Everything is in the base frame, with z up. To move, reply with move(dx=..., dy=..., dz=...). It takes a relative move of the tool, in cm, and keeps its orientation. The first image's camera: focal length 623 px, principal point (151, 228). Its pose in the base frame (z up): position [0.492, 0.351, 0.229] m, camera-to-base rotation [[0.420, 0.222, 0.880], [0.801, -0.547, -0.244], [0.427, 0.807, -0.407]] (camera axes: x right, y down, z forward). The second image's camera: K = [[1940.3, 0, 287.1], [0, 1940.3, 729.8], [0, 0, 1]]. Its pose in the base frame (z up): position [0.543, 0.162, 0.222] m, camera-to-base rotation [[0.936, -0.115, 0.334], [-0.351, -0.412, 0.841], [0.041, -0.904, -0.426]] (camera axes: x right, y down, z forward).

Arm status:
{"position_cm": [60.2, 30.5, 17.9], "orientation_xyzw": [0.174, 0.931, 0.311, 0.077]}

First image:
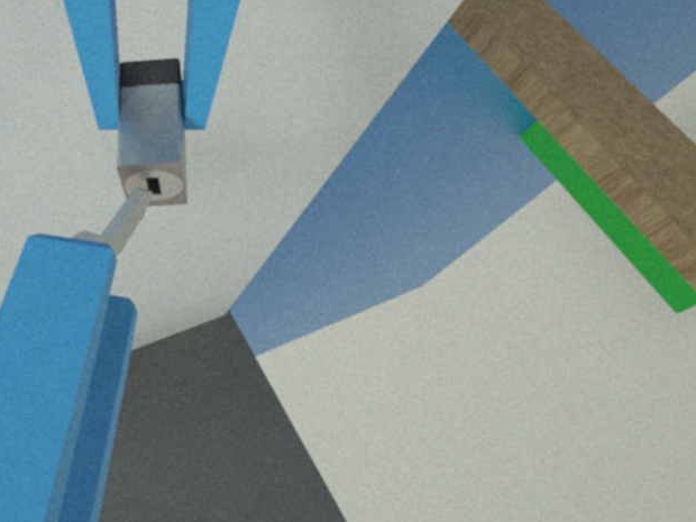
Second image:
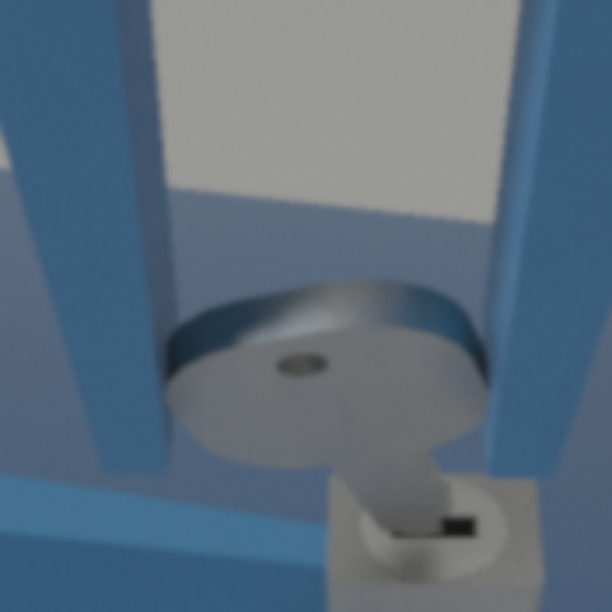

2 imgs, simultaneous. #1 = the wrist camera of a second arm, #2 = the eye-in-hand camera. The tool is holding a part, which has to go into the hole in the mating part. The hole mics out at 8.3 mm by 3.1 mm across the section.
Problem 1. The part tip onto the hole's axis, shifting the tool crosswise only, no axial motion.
move(dx=0.1, dy=0.1, dz=0.1)
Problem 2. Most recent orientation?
[0.174, 0.931, 0.311, 0.077]
